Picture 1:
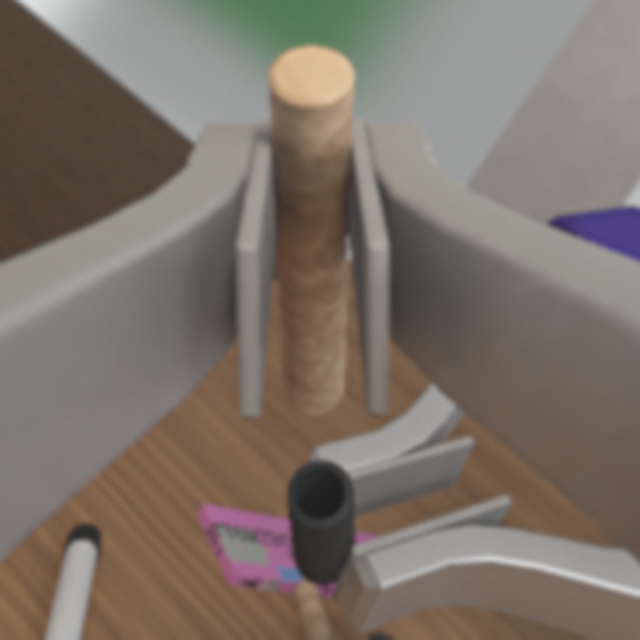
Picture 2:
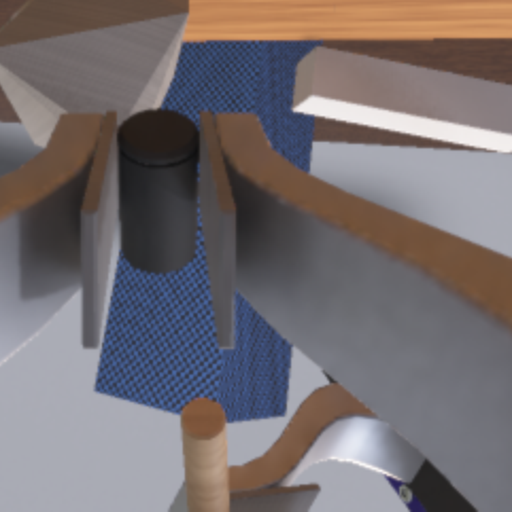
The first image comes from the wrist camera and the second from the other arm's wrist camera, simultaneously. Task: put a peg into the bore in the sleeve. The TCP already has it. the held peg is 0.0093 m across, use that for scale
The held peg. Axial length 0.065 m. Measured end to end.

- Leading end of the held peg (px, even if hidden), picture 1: (313, 386)
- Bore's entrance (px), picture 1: (320, 493)
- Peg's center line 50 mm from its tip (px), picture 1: (311, 164)
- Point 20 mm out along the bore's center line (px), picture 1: (316, 435)
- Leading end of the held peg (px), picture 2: (202, 416)
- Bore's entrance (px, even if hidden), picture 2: (158, 244)
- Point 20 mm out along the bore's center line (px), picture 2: (158, 326)
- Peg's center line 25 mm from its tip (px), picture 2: (207, 491)
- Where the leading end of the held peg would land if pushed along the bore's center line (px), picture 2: (210, 230)
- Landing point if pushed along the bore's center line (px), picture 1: (324, 546)

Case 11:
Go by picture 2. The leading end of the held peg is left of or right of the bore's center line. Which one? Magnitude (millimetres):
Right, 8.9 mm

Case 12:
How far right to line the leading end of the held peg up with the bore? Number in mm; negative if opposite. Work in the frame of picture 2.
-8.9

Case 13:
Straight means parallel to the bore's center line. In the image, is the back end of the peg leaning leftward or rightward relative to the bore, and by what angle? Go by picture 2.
Rightward, 3.8°

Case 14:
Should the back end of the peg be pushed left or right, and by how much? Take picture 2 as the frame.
Left, 3.8°

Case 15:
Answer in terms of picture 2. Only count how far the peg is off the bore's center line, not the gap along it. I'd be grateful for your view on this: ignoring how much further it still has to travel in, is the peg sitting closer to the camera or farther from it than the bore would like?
farther

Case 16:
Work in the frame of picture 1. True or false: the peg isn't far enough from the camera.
True

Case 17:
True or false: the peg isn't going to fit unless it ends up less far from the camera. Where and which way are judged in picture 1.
False
